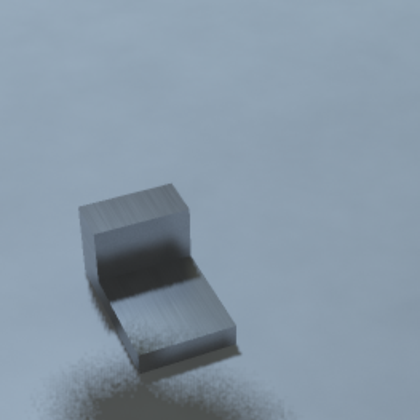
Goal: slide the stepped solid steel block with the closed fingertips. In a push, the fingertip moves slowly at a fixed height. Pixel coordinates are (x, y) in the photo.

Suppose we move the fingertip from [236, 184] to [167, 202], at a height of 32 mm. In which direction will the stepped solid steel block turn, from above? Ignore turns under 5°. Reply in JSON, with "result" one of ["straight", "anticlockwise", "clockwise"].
{"result": "anticlockwise"}
